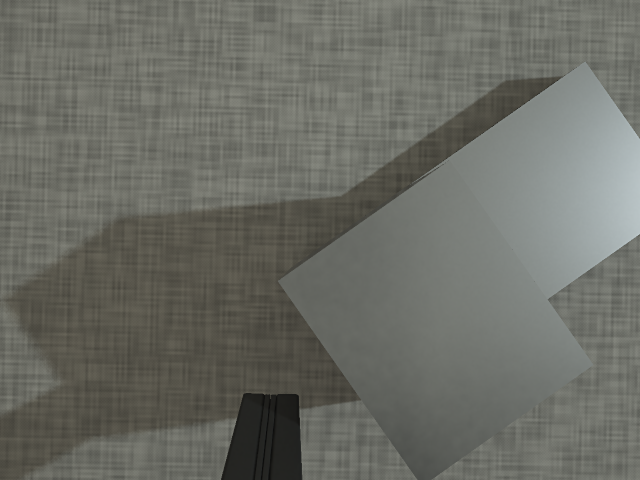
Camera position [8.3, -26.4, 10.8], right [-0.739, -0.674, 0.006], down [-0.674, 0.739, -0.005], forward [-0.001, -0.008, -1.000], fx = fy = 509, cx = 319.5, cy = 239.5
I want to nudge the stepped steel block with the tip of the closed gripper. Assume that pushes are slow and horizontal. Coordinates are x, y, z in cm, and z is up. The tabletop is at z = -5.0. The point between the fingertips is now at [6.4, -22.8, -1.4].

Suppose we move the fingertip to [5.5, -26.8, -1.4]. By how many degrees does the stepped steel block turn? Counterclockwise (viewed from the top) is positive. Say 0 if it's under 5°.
0

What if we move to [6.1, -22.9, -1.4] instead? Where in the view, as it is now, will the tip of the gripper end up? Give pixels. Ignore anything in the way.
[286, 418]

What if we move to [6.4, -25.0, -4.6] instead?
[331, 320]

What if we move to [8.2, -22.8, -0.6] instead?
[211, 369]

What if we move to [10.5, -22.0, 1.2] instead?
[72, 342]

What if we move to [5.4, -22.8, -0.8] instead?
[304, 451]

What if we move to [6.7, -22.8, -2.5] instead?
[268, 389]
